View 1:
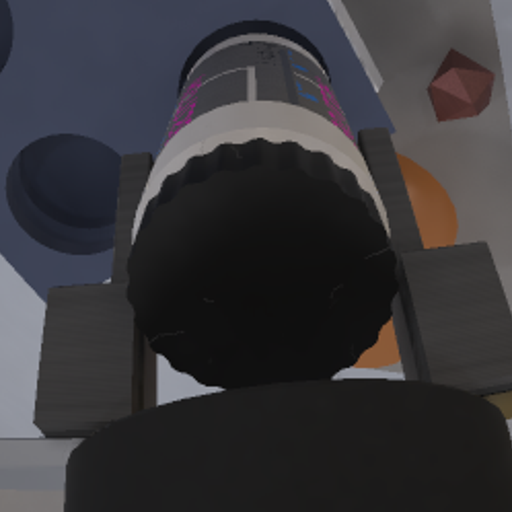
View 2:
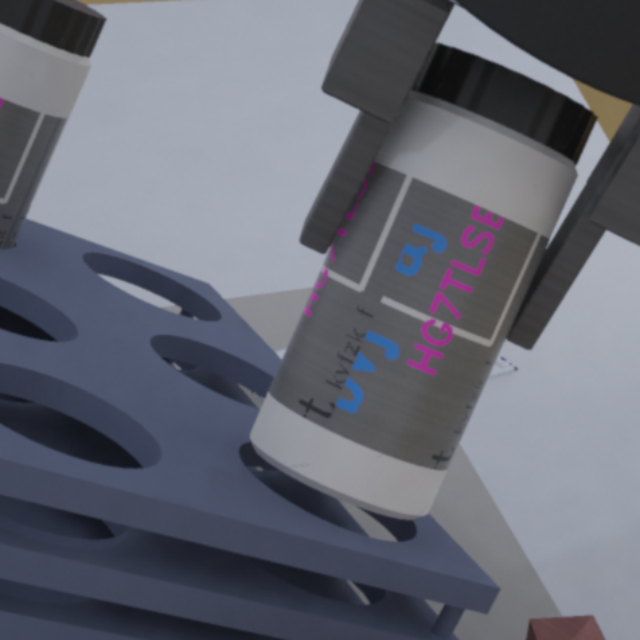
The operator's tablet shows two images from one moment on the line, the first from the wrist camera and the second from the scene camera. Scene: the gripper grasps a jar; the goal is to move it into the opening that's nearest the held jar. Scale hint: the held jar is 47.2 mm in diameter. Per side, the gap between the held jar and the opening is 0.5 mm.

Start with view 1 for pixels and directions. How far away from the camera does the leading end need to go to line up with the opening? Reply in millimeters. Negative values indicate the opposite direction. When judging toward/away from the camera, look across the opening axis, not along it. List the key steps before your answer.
View 1: leading end at [257, 107], opening at [255, 94]
View 2: leading end at [336, 480], opening at [328, 489]
Let g be the gap along the axis, d the offset away from view 1's camera, and s the offset to the right in view 1
s ≈ 0.1 mm
In view 1 it looks 4.1 mm out along the axis: 0.37 g + 0.93 d = 4.1
In view 2 it looks 2.9 mm out along the axis: 0.96 g - 0.27 d + 0.05 s = 2.9
Solving: g = 3.8 mm, d = 2.9 mm
Final answer: -2.9
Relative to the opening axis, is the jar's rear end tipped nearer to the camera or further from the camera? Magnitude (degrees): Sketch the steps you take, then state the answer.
If it were straight, the jar would be seen about 23° from end-on
It's seen about 17° from end-on
Its rear end leans 23 - 17 = 6° nearer to the camera, so its leading end points further from the camera
Final answer: nearer, 6°
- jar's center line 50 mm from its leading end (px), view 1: [259, 168]
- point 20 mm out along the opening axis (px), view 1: [258, 120]
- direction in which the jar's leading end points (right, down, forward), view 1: [0.00, -0.40, 0.92]
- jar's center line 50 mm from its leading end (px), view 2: [418, 291]
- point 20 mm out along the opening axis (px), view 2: [364, 418]
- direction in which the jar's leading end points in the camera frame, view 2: [-0.40, 0.91, 0.10]
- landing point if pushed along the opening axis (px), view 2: [329, 494]
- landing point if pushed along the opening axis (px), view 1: [256, 103]
